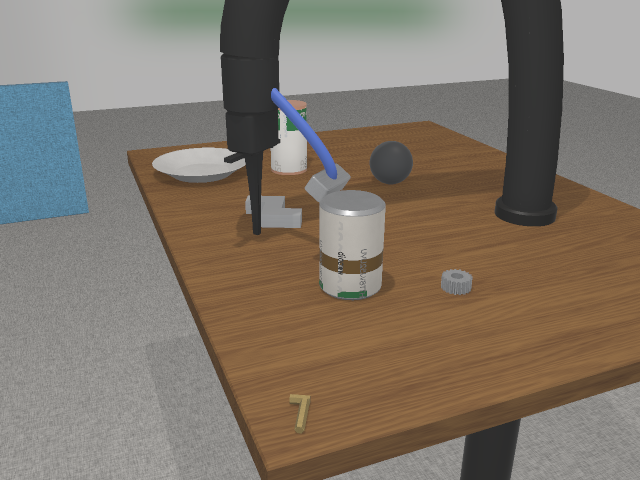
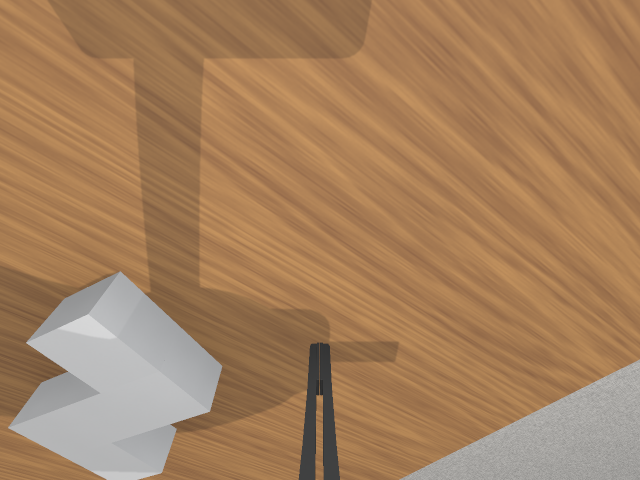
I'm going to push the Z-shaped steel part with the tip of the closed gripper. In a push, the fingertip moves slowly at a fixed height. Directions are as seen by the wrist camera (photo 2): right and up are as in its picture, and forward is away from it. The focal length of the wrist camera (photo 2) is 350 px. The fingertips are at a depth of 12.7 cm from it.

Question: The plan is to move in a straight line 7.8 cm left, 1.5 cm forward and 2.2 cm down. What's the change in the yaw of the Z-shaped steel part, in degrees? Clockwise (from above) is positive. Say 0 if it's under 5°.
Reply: 0

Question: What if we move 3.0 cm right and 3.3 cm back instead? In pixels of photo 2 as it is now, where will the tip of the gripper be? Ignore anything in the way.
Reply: [432, 389]

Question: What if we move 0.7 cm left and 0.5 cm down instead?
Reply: [299, 363]

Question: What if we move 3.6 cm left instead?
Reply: [218, 350]
